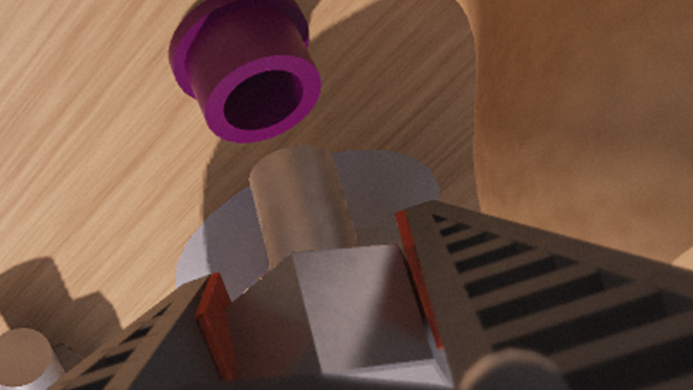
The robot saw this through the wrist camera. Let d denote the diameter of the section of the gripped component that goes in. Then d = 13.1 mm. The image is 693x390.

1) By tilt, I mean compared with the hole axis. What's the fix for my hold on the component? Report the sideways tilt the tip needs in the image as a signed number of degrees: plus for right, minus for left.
-8°
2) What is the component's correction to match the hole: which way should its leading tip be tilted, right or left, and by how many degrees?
Left, 8 degrees
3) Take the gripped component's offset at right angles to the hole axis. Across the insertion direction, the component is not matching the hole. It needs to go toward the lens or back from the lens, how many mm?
Back from the lens, 5.3 mm.
